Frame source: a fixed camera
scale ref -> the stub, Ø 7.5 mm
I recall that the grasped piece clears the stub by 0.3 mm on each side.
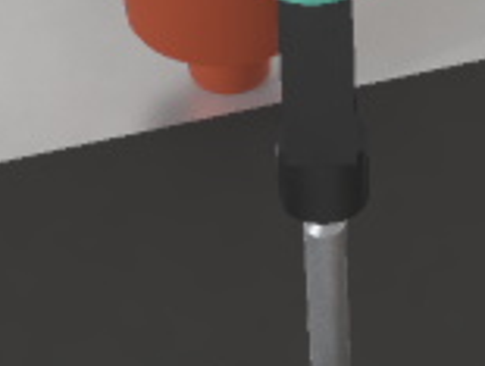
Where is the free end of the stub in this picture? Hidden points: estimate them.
(323, 215)
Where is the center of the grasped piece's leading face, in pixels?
(324, 195)
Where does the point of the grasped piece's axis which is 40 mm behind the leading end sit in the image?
(316, 18)
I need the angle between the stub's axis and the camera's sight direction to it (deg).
47 degrees
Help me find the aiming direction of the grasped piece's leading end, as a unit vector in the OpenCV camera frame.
[0.00, 0.72, 0.70]
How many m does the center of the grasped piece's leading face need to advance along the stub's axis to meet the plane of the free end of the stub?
0.0048 m
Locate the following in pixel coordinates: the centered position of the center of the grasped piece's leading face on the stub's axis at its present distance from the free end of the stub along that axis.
(323, 195)
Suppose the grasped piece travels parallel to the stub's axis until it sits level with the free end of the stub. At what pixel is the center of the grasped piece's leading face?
(325, 214)
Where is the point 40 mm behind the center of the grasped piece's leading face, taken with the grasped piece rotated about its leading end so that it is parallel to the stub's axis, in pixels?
(316, 18)
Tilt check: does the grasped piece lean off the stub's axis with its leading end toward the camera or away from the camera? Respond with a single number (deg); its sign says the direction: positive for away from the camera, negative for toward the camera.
0
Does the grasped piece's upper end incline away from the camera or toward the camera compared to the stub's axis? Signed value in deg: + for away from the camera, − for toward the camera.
0
